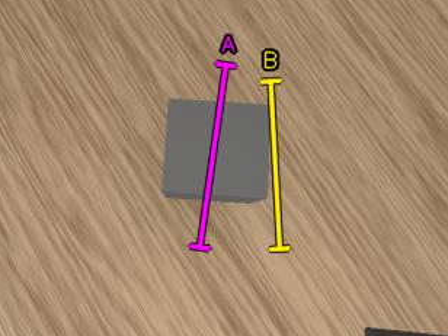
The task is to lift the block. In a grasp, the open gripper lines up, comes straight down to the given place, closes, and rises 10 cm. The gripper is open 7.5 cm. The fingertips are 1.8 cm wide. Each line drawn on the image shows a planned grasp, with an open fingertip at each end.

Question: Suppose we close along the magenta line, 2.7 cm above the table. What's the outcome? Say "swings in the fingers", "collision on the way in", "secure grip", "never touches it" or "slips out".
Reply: secure grip
